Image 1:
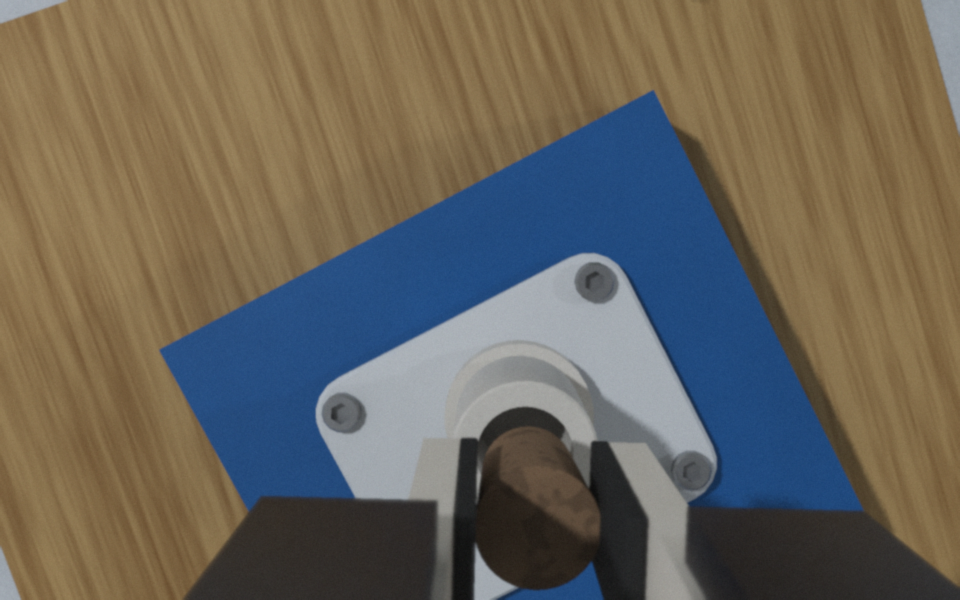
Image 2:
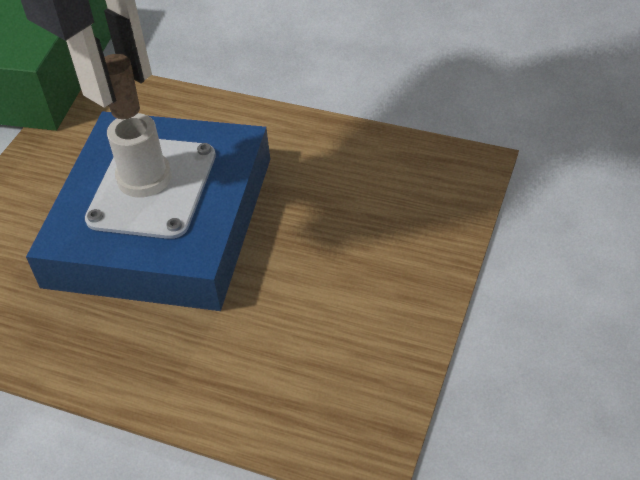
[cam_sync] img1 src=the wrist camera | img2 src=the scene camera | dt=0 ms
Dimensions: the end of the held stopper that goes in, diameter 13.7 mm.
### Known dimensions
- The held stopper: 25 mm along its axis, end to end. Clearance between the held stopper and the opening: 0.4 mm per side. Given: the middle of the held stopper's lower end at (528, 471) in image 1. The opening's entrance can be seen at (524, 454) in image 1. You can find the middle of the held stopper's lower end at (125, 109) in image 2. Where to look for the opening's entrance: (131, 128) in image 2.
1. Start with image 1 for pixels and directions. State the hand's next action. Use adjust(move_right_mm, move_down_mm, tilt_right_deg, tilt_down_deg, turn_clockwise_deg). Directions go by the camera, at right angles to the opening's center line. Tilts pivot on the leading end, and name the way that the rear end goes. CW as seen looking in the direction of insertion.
adjust(0.0, 0.3, 0, 0, 0)
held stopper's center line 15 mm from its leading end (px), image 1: (533, 503)
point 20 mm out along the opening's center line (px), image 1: (530, 492)
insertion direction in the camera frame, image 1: [0.00, -0.09, 1.00]
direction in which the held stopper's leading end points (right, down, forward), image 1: [0.00, -0.09, 1.00]
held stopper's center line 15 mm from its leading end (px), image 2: (118, 83)
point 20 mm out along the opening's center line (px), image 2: (121, 93)
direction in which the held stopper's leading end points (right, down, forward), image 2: [0.05, 0.66, 0.75]
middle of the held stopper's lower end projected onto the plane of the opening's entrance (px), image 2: (130, 128)
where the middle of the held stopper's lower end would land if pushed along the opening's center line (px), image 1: (524, 452)

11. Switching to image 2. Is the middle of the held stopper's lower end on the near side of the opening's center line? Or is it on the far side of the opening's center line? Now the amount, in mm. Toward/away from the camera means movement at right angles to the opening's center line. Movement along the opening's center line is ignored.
0.2 mm to the far side
